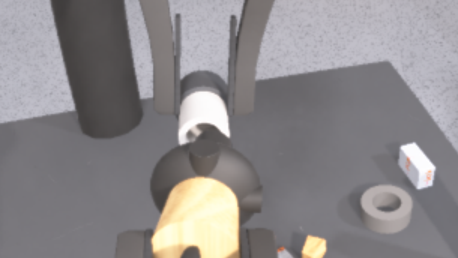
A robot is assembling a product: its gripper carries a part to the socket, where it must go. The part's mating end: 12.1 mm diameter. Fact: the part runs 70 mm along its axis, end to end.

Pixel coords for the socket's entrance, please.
(204, 138)
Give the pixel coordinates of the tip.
(213, 144)
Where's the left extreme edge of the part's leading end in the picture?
(195, 144)
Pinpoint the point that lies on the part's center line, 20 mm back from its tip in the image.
(206, 182)
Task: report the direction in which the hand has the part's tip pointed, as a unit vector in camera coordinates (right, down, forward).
[0.11, -0.54, 0.83]
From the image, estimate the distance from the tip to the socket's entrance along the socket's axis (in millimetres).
8.8
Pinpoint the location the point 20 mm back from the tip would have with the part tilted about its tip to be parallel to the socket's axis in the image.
(215, 182)
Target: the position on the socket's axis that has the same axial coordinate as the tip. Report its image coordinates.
(204, 153)
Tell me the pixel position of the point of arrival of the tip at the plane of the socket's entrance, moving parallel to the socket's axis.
(212, 129)
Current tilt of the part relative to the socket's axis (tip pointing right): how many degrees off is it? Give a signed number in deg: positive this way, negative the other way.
7
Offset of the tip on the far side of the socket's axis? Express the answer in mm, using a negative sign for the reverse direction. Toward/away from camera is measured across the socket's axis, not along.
-3.3
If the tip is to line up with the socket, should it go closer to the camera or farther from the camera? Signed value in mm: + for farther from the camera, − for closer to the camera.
3.3
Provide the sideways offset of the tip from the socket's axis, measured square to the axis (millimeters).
4.4
